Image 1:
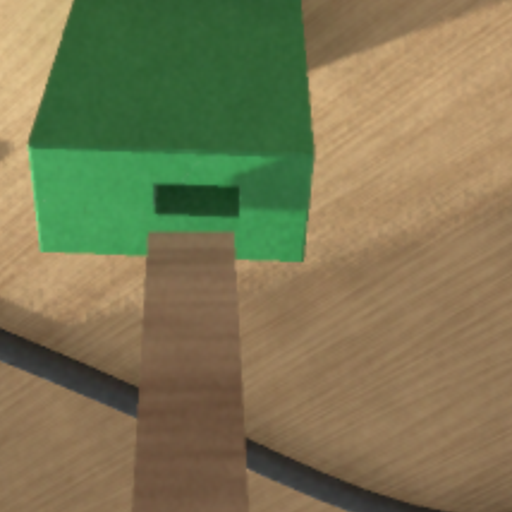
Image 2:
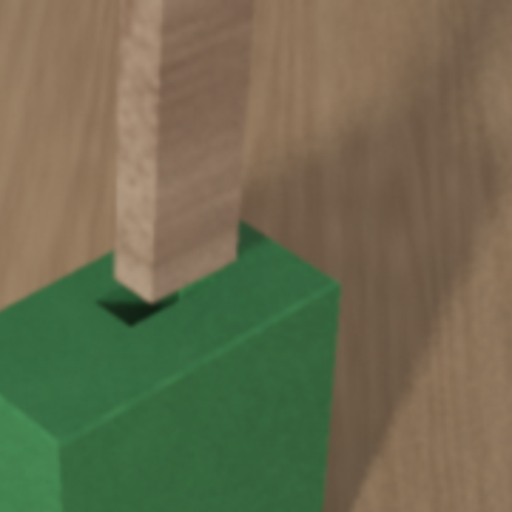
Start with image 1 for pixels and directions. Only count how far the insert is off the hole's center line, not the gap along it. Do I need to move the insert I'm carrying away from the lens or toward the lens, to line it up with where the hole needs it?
I need to move it toward the lens.

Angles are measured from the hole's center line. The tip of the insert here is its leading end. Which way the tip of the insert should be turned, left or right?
It should be turned to the right.
